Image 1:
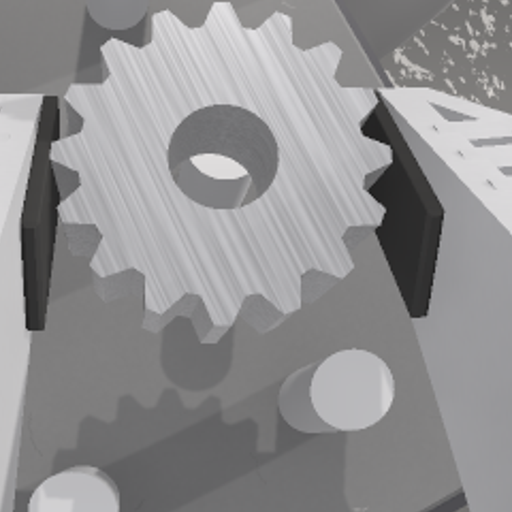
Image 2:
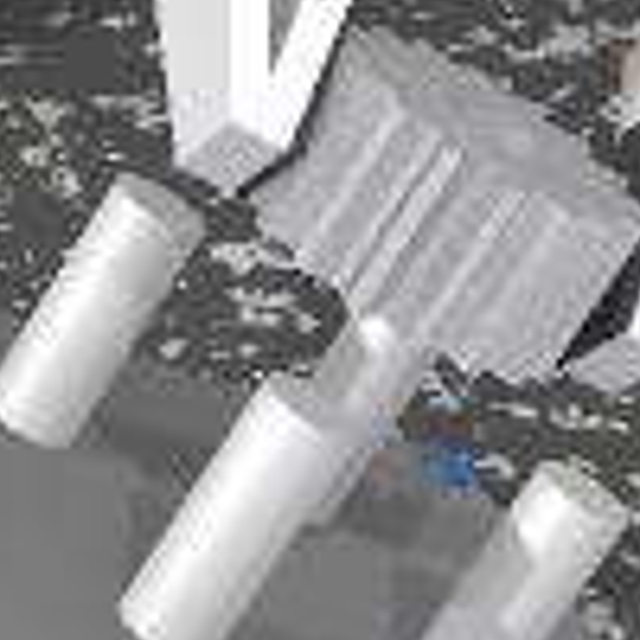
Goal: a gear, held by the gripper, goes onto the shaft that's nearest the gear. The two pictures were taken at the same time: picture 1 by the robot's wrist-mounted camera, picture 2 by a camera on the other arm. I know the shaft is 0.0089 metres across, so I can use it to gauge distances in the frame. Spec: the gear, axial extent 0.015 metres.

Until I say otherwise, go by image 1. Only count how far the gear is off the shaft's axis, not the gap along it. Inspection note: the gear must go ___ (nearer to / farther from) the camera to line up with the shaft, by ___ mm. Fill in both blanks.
Farther from, 9 mm
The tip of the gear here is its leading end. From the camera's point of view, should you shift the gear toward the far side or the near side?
The far side
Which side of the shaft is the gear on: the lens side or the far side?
the lens side
